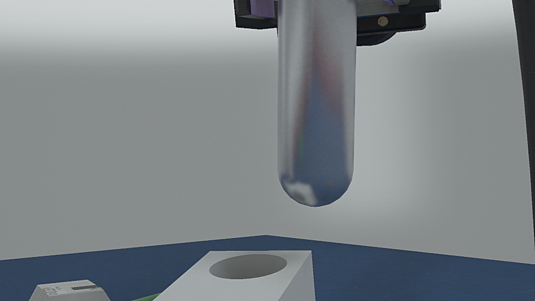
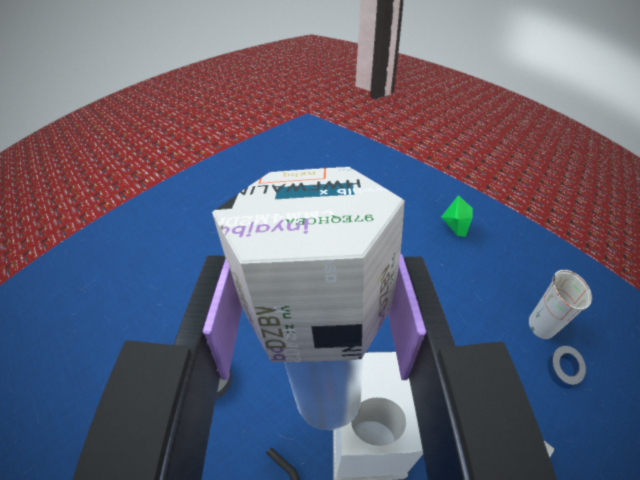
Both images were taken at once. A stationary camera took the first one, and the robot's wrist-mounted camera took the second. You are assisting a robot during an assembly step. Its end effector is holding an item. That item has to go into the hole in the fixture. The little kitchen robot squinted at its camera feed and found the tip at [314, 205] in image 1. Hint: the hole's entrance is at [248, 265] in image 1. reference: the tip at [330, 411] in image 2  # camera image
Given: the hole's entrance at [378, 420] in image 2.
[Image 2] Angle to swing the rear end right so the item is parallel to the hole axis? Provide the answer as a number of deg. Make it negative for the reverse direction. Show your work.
Tip at [330, 411]
50 mm back along its center line: [323, 357]
If it were straight, that would be at [335, 355]
The difference has a component of 10.3 px left
At about 2.61 px/mm, that's 10.3 / 2.61 = 3.9 mm
Its rear end leans asin(3.9 / 50) = 4° that way, so its tip points right
=> 4
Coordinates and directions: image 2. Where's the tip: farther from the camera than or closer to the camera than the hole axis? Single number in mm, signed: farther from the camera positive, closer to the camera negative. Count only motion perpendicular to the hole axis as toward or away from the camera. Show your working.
Image 2: tip at [330, 411], hole at [378, 420]
Image 1: tip at [314, 205], hole at [248, 265]
Let g be the gap along the axis, d the offset away from image 2's camera, and s the offset to the right in image 2
s ≈ -26.1 mm
In image 2 it looks -3.8 mm out along the axis: 0.44 g + 0.89 d + 0.13 s = -3.8
In image 1 it looks 20.7 mm out along the axis: 0.95 g - 0.25 d + 0.16 s = 20.7
Solving: g = 23.1 mm, d = -11.9 mm
=> -11.9
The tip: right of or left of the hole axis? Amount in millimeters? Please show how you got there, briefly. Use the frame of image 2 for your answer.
Tip at [330, 411], hole at [378, 420]
Gap along the axis ≈ 23.1 mm
Pushed straight in, it lands at [328, 429]
Its miss has a component of 46.7 px left
Scale that way ≈ 1.79 px/mm
Offset = 46.7 / 1.79 = 26.1 mm
=> 26.1 mm left
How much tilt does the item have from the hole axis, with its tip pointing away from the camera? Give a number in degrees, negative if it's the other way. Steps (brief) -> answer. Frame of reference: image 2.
Tip at [330, 411]
50 mm back along its center line: [323, 357]
If it were straight, that would be at [335, 355]
The difference has a component of 4.6 px closer to the camera
At about 2.13 px/mm, that's 4.6 / 2.13 = 2.2 mm
Its rear end leans asin(2.2 / 50) = 3° that way, so its tip points farther from the camera
=> 3
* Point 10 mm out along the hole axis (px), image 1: [245, 241]
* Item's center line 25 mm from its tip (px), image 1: [315, 142]
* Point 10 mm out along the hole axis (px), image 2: [381, 413]
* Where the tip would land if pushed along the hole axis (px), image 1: [319, 262]
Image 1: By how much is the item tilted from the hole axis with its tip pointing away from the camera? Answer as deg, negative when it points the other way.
0
